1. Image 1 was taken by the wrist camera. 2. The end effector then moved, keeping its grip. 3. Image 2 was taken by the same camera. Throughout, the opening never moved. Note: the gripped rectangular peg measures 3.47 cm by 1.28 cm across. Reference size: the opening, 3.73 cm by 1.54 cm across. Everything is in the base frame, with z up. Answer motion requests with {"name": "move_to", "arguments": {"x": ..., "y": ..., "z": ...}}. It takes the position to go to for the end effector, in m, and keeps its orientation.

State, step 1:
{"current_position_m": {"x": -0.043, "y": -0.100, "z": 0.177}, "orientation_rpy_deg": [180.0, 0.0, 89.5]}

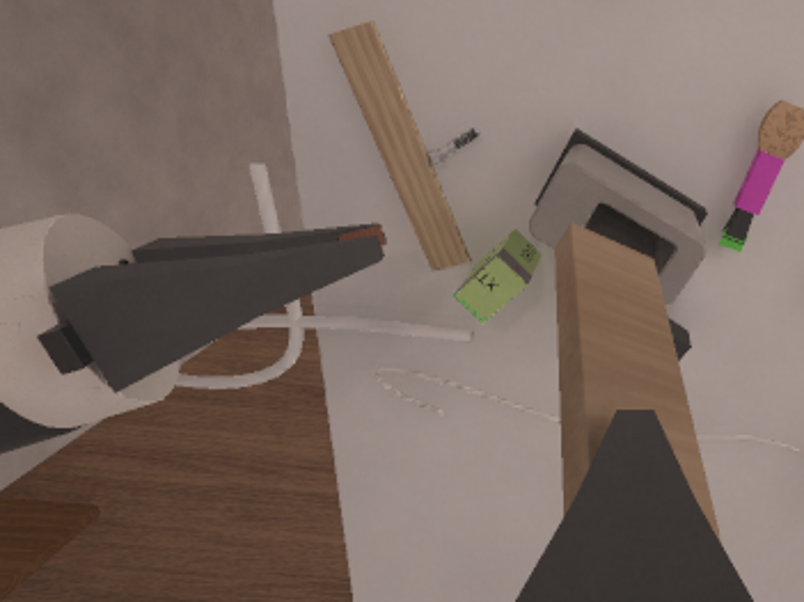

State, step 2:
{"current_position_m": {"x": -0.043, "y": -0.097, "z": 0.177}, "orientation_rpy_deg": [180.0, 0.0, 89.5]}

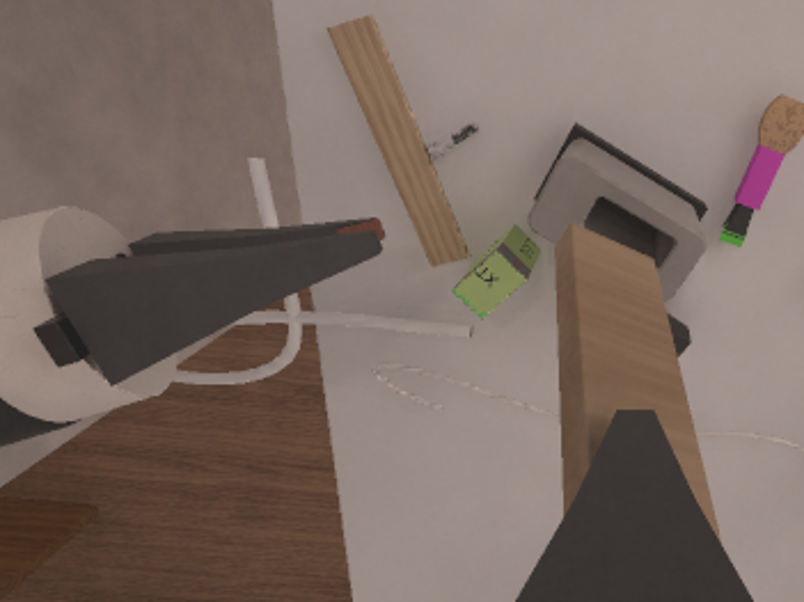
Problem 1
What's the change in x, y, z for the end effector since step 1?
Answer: {"x": 0.000, "y": 0.003, "z": 0.000}
